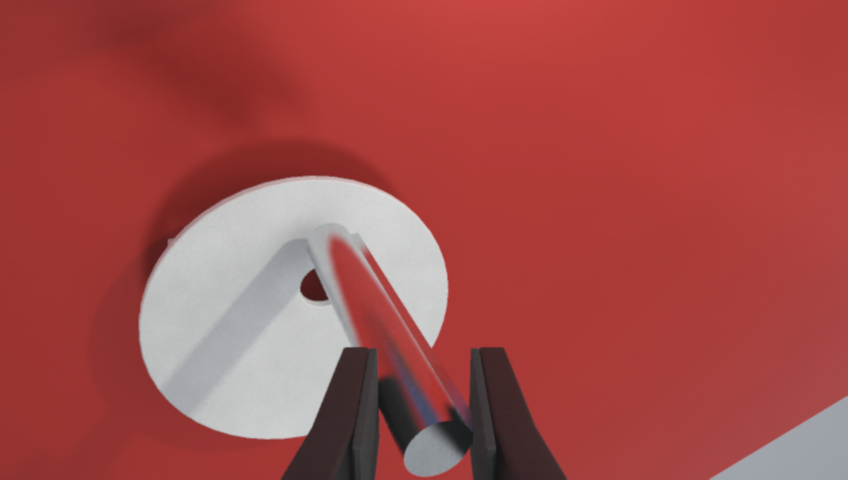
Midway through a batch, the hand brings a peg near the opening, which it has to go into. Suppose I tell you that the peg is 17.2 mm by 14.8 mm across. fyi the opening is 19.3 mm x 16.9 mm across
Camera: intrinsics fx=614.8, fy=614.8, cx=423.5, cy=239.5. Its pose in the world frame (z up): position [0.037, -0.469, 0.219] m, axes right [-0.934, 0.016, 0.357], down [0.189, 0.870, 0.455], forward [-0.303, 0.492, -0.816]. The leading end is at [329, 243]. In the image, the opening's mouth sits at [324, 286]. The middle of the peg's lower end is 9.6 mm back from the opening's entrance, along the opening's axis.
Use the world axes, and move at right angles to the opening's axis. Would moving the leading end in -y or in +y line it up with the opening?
+y
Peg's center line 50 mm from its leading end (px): [377, 333]
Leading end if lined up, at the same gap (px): [330, 301]
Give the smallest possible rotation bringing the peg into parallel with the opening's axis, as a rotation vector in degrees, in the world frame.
[0, 1, 0]
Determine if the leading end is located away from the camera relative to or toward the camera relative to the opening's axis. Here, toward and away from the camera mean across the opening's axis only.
Toward
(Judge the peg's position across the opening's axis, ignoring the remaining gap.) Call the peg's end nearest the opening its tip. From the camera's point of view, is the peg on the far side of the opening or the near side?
The near side
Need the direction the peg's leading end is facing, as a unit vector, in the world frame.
[0.01, 0.00, -1.00]
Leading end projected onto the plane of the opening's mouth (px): [322, 230]
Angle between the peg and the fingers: 24 degrees
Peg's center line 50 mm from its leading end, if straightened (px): [374, 333]
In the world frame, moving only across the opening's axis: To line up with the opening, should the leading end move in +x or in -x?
+x
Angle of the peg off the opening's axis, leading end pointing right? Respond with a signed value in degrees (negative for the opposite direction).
-1
